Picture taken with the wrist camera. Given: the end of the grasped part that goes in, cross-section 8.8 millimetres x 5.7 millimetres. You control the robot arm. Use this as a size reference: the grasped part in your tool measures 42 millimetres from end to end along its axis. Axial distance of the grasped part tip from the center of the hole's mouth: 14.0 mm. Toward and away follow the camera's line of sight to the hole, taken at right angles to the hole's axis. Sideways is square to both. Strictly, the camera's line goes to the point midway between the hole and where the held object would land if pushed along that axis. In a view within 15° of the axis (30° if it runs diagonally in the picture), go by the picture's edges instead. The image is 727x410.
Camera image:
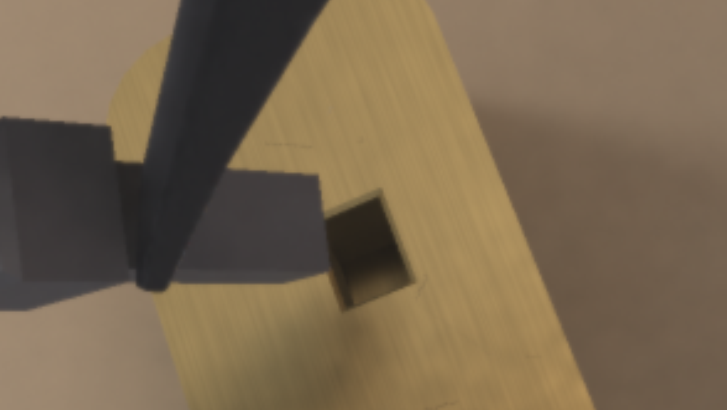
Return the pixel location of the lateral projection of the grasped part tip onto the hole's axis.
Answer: [331, 195]
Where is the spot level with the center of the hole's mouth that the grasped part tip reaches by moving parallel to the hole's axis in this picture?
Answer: [336, 282]
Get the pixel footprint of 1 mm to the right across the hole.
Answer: 10.6
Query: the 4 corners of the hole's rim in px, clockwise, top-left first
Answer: [313, 221], [377, 193], [410, 279], [344, 306]
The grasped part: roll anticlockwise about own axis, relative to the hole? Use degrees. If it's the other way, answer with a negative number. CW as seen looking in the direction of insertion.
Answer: -18
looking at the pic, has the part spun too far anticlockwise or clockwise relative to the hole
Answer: clockwise
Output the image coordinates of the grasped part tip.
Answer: [304, 230]
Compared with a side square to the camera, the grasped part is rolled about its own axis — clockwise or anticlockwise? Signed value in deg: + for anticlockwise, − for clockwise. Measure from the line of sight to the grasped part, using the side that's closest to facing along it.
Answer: +14
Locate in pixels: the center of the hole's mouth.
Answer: [361, 250]
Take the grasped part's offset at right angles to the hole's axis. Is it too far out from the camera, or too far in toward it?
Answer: Too far in toward the camera, 1.6 mm.
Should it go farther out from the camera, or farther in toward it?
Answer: Farther out from the camera, 1.6 mm.
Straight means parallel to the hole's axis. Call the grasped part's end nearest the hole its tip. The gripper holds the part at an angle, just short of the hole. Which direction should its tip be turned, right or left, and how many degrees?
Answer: Left, 32 degrees
